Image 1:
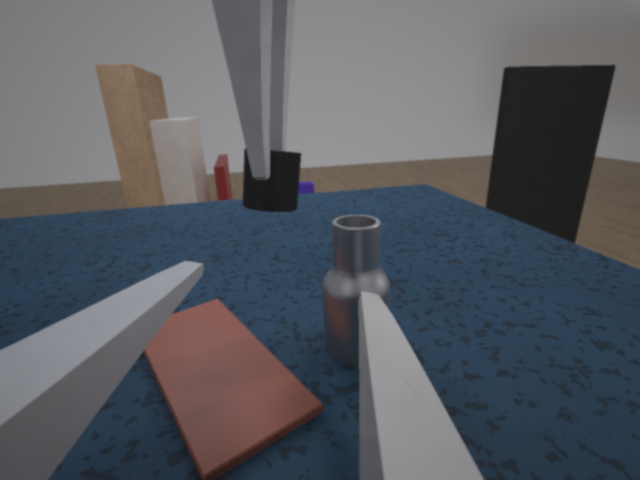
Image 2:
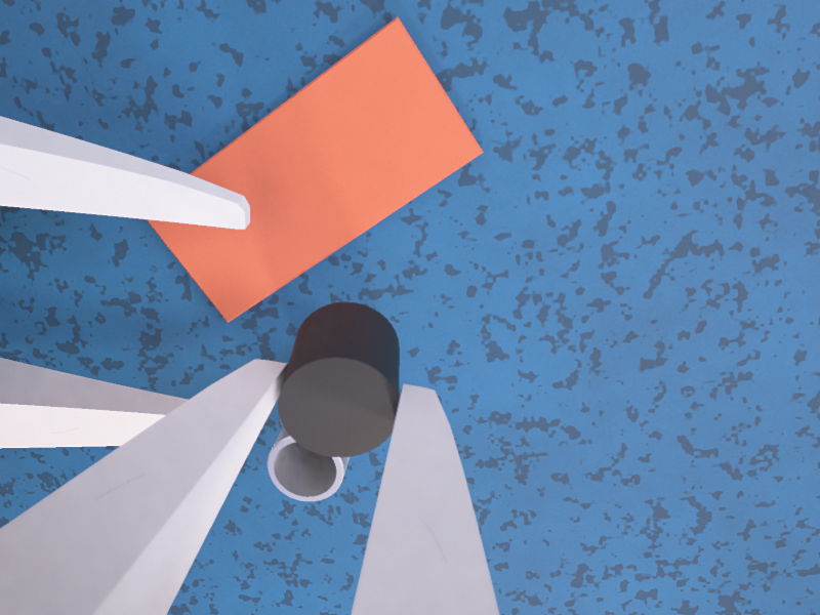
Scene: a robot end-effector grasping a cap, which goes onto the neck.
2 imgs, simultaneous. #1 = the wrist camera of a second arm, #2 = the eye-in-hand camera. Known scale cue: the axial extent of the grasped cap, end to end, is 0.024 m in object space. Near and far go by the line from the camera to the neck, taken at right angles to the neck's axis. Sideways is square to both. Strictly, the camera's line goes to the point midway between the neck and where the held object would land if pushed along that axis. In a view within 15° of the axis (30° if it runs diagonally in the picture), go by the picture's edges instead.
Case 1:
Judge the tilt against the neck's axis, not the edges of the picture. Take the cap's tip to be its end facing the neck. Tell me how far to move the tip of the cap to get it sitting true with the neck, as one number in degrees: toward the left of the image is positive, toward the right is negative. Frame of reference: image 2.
-8°
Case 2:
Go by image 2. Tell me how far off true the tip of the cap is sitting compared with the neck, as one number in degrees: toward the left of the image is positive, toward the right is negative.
8°
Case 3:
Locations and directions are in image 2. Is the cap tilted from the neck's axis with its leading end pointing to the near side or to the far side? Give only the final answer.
near side
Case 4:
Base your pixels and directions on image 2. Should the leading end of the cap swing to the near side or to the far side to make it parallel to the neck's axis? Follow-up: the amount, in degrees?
far side, 5°
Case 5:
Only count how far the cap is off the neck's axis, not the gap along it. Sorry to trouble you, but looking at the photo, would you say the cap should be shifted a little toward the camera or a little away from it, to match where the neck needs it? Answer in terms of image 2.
away
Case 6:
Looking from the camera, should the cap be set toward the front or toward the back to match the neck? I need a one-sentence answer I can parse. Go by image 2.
It should be set toward the back.
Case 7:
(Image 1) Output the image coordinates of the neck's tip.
(356, 221)
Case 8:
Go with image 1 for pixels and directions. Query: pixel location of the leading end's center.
(270, 207)
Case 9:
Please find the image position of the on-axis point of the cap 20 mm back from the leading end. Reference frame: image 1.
(272, 160)
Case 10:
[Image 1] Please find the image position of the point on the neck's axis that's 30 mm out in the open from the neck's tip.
(356, 146)
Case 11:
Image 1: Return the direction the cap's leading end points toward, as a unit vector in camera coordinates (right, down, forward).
[-0.09, 0.96, 0.25]
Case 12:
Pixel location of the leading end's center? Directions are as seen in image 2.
(347, 347)
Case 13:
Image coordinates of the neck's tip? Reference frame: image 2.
(304, 469)
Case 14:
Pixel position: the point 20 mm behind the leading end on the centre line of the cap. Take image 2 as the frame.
(340, 397)
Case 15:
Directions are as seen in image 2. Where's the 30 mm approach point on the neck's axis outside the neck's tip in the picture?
(271, 550)
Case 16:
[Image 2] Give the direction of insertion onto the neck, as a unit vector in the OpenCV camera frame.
[0.08, -0.33, 0.94]
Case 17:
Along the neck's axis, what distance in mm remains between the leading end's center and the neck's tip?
4.2 mm
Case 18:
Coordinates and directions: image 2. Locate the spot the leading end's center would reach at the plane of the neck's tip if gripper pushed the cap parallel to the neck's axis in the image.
(350, 340)
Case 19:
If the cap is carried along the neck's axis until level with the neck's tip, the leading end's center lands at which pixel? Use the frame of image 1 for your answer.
(270, 216)
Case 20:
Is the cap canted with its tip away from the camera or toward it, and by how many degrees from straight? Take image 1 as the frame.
Tip toward the camera, 6°
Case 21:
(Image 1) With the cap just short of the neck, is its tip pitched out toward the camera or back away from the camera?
Out toward the camera
